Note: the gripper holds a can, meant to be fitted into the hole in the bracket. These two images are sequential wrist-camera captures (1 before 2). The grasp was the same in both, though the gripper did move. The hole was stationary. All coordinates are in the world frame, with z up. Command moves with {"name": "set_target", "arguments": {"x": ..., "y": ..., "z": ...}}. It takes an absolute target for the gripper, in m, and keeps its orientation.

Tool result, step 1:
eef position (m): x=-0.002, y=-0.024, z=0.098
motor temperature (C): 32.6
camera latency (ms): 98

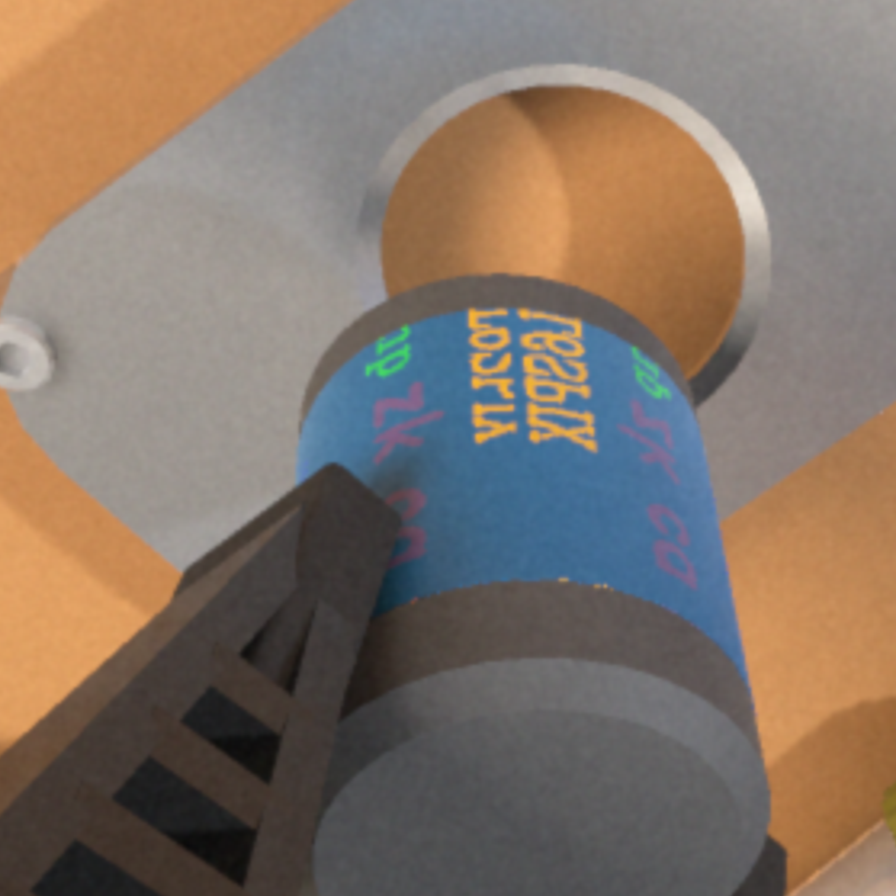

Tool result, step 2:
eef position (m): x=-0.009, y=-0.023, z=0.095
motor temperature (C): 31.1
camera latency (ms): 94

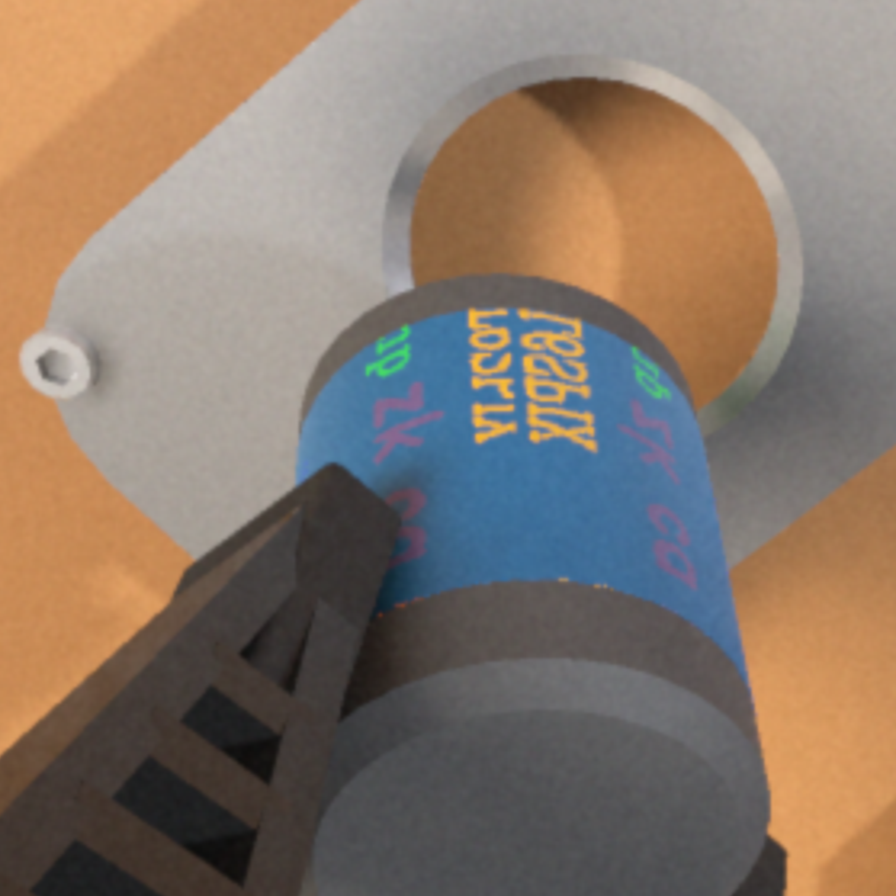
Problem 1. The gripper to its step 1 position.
{"name": "set_target", "arguments": {"x": -0.002, "y": -0.024, "z": 0.098}}
